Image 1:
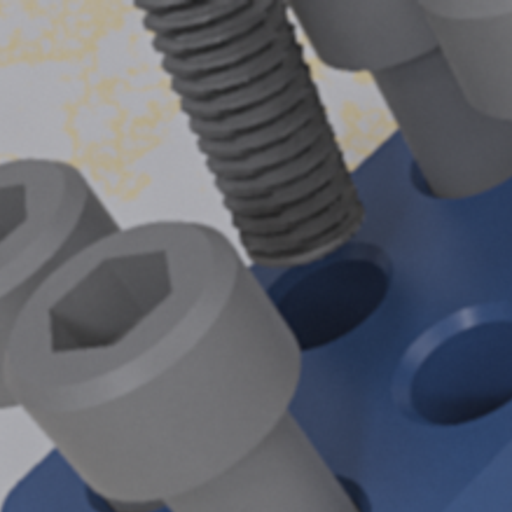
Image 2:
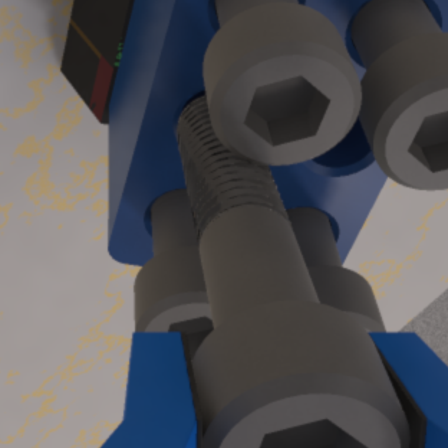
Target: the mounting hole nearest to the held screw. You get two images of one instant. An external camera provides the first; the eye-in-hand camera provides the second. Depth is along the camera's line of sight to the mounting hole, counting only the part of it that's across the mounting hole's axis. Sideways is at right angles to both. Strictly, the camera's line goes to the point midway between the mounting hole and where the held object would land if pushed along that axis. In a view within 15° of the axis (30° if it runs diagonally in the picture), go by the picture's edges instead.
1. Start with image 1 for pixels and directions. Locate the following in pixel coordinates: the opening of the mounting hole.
x=322, y=295
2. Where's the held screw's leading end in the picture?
x=305, y=233
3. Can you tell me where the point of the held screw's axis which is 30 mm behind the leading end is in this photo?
x=231, y=53
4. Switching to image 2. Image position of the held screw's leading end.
x=213, y=127
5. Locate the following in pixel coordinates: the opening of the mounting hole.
x=216, y=122
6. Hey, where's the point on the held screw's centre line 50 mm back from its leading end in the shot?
x=244, y=235
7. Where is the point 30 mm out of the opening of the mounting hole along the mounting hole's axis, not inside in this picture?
x=229, y=195
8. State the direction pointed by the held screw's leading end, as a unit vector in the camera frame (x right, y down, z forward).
[-0.02, -0.46, 0.89]
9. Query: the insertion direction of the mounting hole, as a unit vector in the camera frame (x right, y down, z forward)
[0.00, -0.60, 0.80]
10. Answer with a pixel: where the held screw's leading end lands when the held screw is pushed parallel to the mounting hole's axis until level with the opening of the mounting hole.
x=210, y=108
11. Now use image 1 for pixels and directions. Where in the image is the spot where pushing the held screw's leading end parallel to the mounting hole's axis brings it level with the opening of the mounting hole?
x=330, y=273
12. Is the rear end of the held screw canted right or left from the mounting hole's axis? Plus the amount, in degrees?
Right, 9°
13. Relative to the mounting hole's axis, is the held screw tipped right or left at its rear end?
Right
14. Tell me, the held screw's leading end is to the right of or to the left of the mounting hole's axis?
Right
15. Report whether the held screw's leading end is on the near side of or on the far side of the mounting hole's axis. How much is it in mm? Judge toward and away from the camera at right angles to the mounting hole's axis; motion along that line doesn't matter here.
Far side, 4.1 mm
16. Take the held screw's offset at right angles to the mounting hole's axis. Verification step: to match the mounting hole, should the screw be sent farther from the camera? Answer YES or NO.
NO
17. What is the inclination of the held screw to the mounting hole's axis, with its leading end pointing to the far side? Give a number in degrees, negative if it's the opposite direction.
-4
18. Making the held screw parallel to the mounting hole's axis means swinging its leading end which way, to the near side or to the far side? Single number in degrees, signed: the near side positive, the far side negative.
-4
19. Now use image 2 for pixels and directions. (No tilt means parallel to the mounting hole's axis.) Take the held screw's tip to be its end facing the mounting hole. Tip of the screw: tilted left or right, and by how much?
Left by 3°
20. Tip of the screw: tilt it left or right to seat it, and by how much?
Right by 3°
